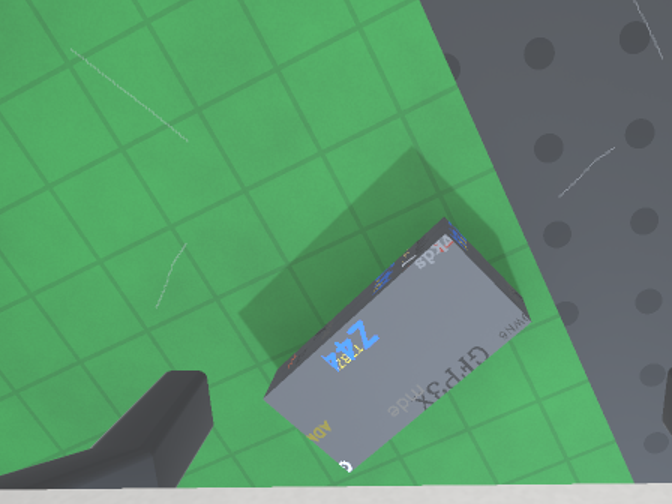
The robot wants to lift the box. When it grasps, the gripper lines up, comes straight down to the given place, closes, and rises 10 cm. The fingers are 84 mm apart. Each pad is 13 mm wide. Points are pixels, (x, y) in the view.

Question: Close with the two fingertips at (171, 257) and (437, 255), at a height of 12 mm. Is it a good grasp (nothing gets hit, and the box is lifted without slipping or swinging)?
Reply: No
